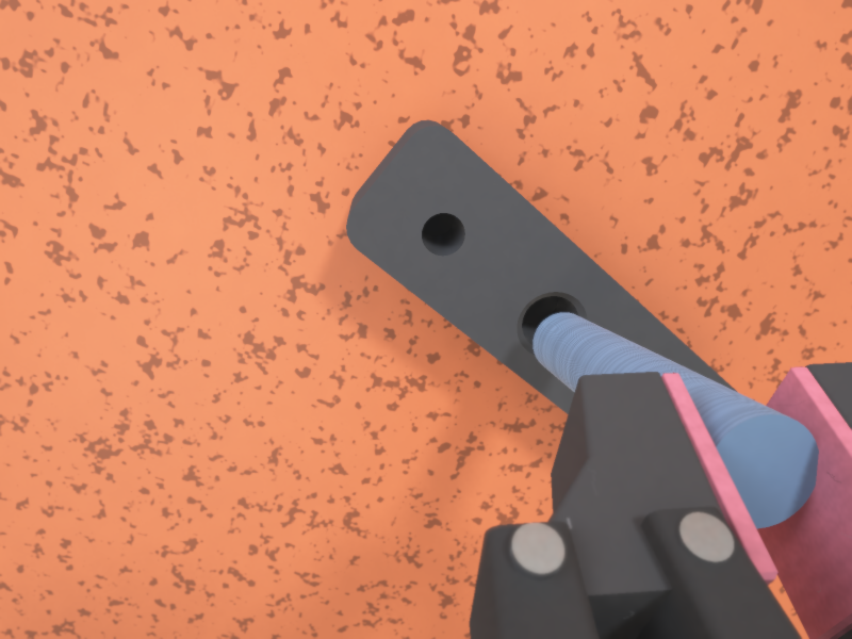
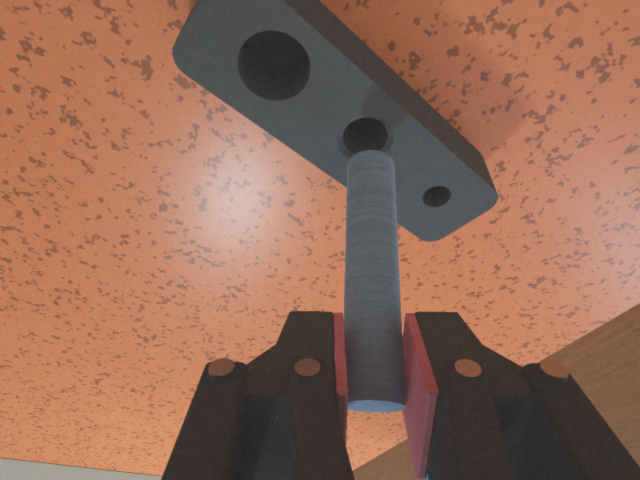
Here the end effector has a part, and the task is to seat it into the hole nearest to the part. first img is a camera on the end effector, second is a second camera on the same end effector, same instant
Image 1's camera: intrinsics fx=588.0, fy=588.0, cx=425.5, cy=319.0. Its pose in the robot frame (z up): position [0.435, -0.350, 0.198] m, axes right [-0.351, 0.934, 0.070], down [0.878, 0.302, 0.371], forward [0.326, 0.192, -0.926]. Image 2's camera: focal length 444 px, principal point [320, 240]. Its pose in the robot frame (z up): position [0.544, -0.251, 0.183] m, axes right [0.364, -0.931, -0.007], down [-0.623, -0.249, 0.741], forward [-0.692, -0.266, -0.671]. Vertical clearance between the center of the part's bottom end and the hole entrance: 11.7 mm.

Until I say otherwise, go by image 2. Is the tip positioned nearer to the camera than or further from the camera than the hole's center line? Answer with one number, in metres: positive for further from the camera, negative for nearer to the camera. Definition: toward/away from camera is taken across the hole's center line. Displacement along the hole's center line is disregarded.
0.0009
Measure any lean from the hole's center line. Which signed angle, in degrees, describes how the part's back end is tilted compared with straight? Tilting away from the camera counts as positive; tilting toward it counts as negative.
+11°
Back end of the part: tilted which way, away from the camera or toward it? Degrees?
Away from the camera, 11°
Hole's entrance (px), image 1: [552, 325]
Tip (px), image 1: [562, 342]
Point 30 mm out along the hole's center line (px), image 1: [593, 383]
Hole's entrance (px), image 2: [365, 140]
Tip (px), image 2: [370, 166]
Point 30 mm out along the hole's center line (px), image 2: [372, 207]
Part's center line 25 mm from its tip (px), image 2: [371, 238]
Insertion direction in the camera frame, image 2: [0.01, -0.74, 0.67]
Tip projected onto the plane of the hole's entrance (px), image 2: [368, 142]
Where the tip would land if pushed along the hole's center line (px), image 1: [548, 322]
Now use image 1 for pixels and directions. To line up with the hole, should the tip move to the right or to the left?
Right
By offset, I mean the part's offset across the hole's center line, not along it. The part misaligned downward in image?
No
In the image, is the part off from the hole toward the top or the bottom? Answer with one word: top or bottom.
top
